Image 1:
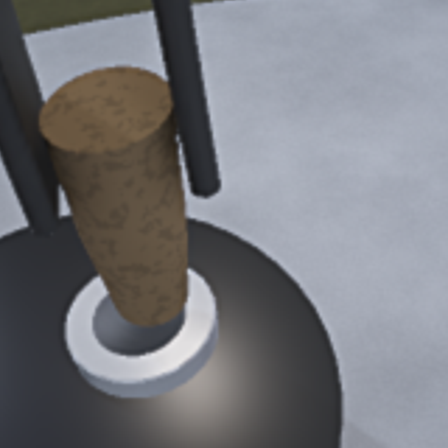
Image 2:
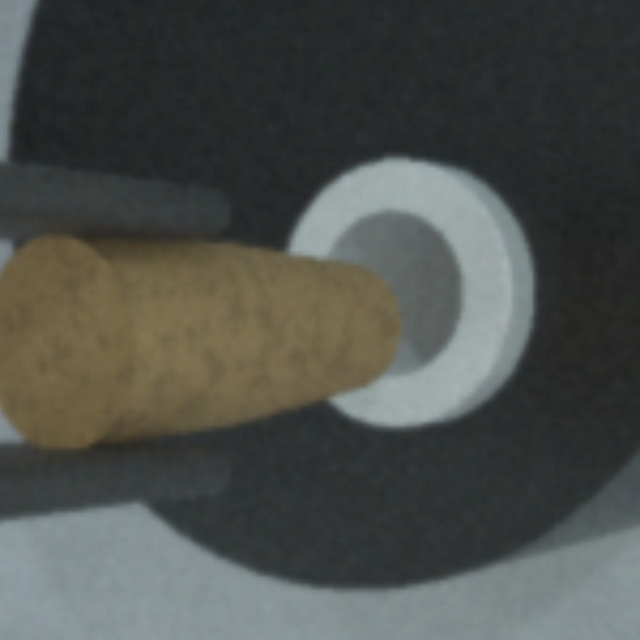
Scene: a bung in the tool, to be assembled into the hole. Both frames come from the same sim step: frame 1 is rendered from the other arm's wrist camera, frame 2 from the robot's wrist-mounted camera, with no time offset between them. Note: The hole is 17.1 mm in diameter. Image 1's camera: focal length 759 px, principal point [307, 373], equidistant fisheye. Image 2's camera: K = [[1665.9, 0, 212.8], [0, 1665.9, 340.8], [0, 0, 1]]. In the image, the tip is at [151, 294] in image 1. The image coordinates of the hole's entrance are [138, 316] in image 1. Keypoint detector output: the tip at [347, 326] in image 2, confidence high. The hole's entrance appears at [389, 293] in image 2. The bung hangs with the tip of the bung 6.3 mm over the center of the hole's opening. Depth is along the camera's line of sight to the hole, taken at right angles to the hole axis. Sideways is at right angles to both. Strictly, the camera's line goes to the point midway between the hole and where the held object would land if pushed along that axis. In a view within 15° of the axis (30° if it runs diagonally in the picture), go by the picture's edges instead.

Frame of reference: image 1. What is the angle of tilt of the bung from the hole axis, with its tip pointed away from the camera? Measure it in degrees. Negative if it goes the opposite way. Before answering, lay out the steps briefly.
If it were straight, the bung would be seen about 41° from end-on
It's seen about 38° from end-on
Its back end leans 41 - 38 = 3° toward the camera, so its tip points away from the camera
Answer: 3
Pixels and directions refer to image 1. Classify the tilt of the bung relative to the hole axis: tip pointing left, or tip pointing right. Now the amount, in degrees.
left, 1°
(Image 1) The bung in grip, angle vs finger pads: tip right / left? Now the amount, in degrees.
left, 2°
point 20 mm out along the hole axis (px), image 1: [114, 238]
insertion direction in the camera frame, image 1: [0.02, 0.54, 0.84]
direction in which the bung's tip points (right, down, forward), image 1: [-0.01, 0.51, 0.86]
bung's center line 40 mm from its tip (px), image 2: [61, 343]
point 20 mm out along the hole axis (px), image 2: [277, 292]
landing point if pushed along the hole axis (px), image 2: [380, 325]
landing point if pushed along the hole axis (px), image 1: [157, 317]
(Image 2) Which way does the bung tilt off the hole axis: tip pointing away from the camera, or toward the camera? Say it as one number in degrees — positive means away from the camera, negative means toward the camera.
-3
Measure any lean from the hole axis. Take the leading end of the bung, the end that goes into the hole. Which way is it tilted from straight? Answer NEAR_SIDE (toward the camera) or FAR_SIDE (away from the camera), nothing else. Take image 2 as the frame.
NEAR_SIDE
